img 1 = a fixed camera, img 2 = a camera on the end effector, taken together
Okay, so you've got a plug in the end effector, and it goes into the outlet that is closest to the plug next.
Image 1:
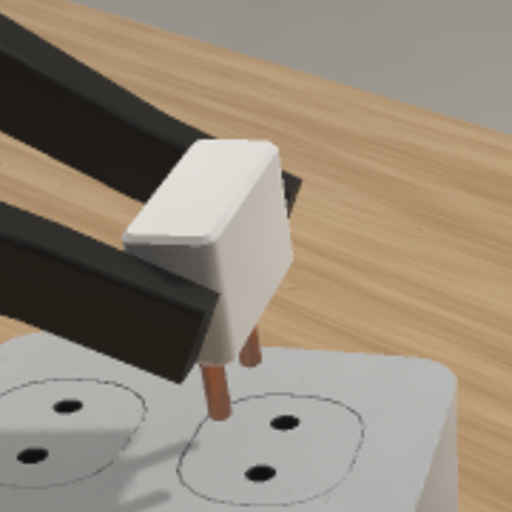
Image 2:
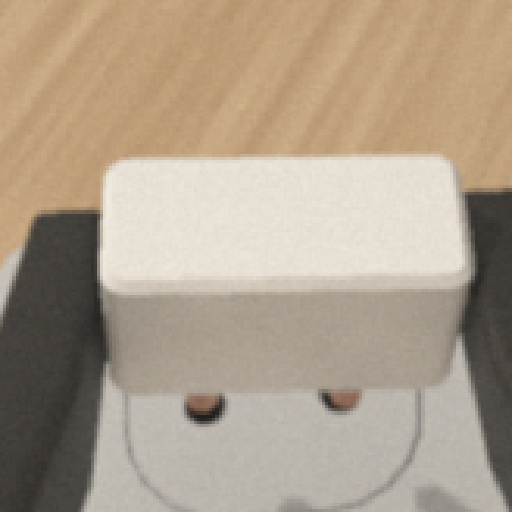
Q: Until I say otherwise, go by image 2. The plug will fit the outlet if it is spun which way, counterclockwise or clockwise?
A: counterclockwise
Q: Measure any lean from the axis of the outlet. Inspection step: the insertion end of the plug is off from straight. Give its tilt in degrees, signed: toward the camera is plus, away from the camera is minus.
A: -3°
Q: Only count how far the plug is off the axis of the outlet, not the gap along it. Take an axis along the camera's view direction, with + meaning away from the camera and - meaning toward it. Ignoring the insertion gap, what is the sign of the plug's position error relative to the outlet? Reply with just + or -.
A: -
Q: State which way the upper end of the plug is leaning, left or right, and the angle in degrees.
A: Right, 3 degrees
